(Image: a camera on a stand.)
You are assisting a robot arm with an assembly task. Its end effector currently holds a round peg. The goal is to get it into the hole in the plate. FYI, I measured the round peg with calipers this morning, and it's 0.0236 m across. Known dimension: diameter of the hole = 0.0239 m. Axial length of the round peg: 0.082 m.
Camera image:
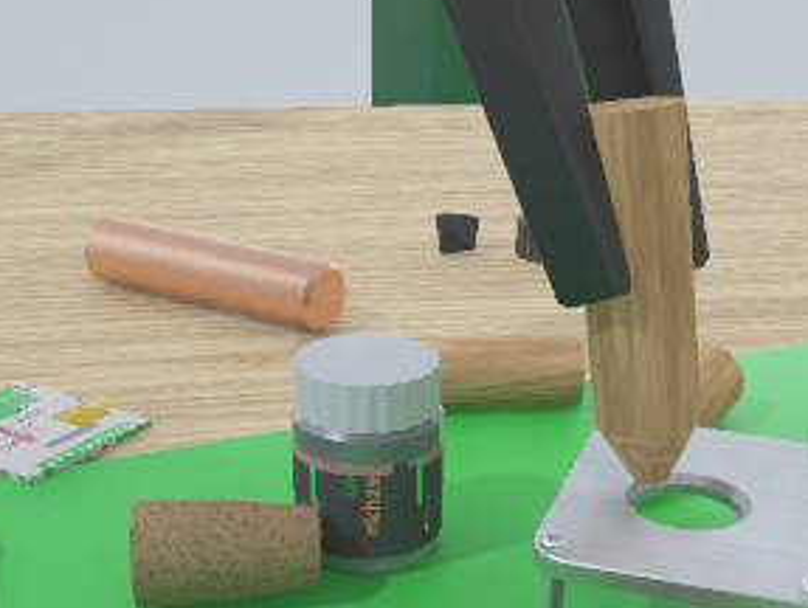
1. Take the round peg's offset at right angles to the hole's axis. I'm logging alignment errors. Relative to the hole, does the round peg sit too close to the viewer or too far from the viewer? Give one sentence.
It sits too far from the viewer.

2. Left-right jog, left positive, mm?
-9 mm

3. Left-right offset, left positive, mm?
9 mm

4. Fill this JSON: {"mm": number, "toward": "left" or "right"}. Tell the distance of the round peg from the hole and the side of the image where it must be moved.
{"mm": 9, "toward": "right"}

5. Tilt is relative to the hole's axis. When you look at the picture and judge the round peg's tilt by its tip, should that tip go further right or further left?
The tip should go further left.

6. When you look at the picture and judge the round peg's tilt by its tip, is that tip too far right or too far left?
The tip is too far right.

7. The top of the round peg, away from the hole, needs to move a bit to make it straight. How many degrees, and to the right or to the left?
9° to the right

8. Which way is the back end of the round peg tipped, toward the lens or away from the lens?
Away from the lens

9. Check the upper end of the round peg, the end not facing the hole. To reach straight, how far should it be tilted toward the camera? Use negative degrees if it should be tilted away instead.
4°

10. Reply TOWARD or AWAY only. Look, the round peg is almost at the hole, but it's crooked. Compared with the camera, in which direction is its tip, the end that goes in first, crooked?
TOWARD
